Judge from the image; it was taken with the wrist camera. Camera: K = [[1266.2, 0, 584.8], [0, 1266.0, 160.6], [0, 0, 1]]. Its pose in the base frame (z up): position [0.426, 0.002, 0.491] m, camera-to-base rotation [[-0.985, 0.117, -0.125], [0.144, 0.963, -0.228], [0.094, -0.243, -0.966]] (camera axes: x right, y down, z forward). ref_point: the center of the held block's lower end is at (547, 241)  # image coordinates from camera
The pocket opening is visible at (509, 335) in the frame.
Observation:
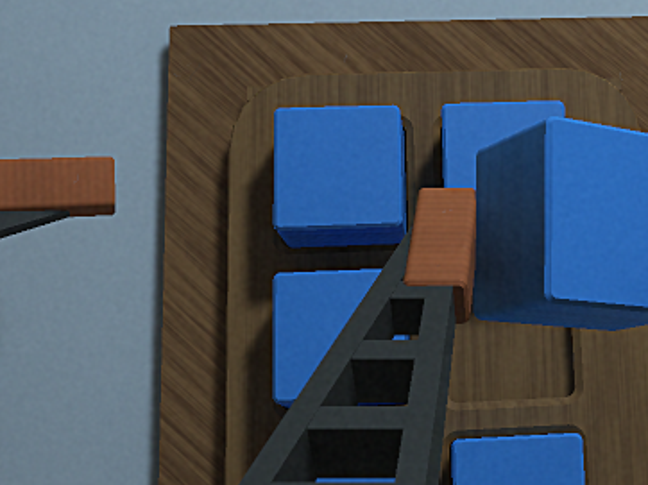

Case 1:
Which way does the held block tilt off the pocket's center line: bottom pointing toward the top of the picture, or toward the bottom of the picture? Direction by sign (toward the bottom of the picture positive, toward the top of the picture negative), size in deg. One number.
+1
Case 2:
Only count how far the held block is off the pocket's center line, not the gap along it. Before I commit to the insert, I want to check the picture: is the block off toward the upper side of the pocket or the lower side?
It's off toward the upper side in the picture.
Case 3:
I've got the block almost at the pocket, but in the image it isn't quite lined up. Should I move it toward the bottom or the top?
bottom
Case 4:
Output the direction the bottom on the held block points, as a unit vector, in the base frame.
[0.47, -0.06, -0.88]
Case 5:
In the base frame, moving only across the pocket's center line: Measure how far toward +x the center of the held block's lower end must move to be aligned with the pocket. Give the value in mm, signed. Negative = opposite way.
+3.4
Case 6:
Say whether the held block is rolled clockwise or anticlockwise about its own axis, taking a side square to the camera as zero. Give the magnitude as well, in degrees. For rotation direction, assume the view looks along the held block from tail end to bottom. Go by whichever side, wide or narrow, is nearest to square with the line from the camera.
20° clockwise
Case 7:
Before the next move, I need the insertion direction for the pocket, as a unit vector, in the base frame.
[0.00, 0.00, -1.00]
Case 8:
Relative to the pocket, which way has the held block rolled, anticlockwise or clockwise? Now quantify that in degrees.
3° clockwise
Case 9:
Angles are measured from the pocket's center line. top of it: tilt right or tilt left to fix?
left
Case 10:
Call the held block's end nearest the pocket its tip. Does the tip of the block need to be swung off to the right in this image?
Yes.
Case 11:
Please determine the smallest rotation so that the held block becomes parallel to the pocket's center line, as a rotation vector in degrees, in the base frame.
[3, 28, 0]
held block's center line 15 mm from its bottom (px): (604, 224)
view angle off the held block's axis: 33°
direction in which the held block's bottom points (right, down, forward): [-0.55, 0.21, 0.81]
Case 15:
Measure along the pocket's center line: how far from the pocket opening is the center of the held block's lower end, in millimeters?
Hard to tell from nearly end-on: roughly 56 to 84 mm. A side view would help.
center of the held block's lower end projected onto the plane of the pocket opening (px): (522, 310)
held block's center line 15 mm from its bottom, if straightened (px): (554, 221)
